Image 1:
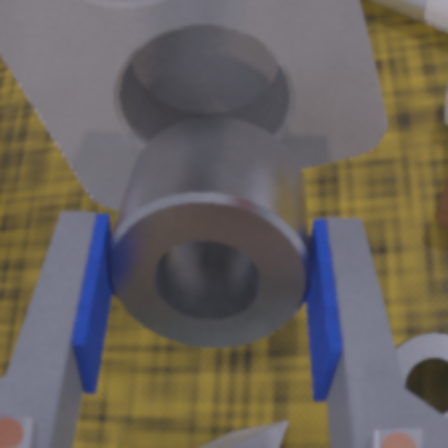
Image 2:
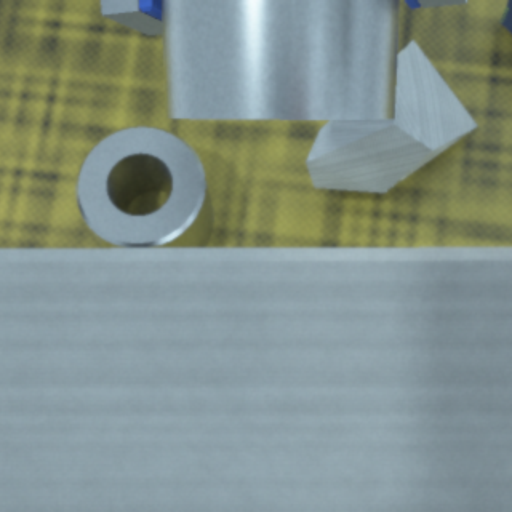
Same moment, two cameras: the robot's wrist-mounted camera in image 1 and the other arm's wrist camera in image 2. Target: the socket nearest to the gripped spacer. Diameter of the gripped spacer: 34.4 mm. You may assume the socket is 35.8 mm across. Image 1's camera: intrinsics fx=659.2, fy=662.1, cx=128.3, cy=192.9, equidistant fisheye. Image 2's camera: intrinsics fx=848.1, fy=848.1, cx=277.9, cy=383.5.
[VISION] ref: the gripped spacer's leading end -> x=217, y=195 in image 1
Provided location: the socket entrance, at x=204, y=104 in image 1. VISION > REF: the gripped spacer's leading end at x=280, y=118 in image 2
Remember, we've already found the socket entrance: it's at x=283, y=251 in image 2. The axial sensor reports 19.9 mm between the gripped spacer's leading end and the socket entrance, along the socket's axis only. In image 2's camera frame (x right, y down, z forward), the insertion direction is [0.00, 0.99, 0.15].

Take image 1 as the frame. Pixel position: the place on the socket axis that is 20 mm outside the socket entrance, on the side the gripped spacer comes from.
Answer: x=202, y=168
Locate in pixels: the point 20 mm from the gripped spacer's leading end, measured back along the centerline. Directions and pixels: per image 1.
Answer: x=209, y=264
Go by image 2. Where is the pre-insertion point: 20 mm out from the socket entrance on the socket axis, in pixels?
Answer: x=282, y=108
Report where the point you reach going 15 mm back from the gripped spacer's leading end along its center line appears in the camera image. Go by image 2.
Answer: x=280, y=10
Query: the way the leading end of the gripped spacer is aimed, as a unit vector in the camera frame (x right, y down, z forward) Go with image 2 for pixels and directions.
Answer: [0.00, 0.95, 0.31]
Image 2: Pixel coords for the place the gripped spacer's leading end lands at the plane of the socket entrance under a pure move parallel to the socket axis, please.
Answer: x=280, y=251
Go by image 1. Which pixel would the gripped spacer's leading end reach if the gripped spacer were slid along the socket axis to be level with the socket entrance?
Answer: x=217, y=131
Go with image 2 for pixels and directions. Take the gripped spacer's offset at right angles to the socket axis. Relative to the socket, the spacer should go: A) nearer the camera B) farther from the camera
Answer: A
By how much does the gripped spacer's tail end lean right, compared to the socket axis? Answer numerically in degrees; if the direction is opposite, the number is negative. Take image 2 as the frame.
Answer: 0
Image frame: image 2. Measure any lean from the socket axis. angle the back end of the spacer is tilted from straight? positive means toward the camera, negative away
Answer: +9°
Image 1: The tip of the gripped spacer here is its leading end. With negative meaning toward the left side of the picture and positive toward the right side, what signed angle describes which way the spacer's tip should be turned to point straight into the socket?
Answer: -3°
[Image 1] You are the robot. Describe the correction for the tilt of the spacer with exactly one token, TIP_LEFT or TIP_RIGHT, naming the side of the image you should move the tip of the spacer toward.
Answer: TIP_LEFT
